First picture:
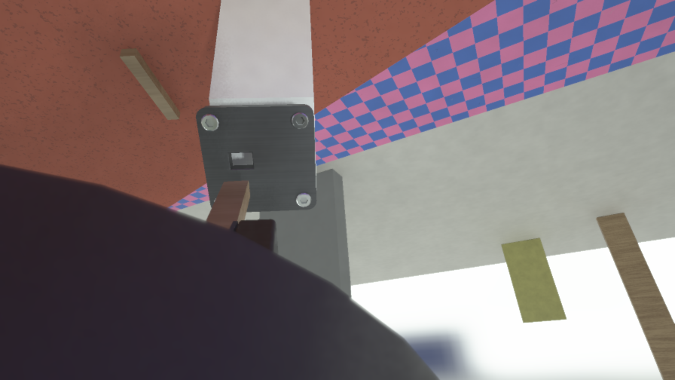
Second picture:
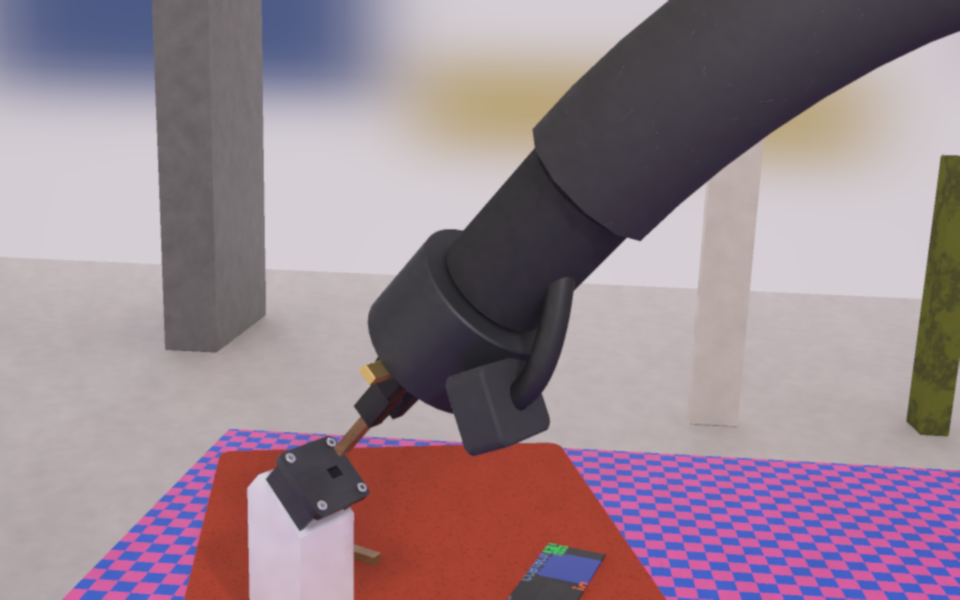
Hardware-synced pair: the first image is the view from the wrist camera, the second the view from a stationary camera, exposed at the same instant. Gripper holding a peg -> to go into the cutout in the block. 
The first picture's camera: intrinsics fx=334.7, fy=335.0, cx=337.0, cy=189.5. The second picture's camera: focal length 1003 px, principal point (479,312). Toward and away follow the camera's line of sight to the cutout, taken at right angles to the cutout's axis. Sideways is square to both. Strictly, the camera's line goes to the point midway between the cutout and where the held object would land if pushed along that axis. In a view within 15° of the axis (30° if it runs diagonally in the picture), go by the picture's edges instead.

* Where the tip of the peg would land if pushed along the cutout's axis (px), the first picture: (244,174)
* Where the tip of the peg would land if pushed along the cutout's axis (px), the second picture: (329,463)
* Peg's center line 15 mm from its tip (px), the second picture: (353,436)
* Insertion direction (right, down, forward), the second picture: [-0.57, 0.62, 0.53]
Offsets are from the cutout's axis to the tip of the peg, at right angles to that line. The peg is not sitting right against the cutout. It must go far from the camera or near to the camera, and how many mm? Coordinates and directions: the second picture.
Near to the camera, by 1.2 mm.
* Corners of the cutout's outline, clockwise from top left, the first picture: (228,153), (251,152), (253,168), (230,169)
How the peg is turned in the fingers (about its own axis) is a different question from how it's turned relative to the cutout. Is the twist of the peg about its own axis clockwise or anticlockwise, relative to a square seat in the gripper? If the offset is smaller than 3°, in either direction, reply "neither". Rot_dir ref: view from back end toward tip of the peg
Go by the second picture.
neither
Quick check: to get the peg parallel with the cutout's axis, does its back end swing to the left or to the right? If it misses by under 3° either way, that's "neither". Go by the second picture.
neither
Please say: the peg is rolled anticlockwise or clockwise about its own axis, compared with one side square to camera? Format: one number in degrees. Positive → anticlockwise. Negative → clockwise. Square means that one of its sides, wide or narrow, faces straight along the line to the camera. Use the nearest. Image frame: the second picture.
-20
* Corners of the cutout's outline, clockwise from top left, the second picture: (326,469), (337,464), (343,473), (332,478)
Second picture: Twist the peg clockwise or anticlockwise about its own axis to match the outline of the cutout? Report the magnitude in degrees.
0°
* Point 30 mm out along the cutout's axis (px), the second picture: (360,444)
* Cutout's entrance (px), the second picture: (335,471)
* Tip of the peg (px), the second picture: (341,449)
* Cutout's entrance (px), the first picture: (241,161)
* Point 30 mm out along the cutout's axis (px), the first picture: (224,188)
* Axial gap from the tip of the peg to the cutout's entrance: 15.4 mm
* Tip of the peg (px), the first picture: (237,188)
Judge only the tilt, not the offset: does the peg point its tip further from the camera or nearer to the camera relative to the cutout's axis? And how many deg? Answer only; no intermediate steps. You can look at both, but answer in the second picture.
3° further
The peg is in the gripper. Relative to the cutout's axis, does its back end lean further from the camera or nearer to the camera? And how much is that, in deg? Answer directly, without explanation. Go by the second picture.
3° nearer
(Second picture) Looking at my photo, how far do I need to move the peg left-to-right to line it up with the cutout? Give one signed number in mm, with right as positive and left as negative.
+5.9 mm
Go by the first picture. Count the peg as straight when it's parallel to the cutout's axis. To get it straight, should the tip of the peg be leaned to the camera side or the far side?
Lean it 2° to the camera side.
